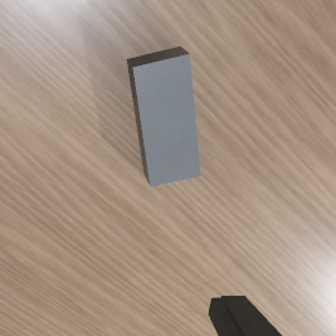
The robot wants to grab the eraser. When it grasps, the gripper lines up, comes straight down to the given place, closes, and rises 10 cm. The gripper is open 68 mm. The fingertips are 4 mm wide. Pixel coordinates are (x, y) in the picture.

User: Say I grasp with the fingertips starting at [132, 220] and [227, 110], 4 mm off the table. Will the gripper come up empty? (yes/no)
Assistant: yes
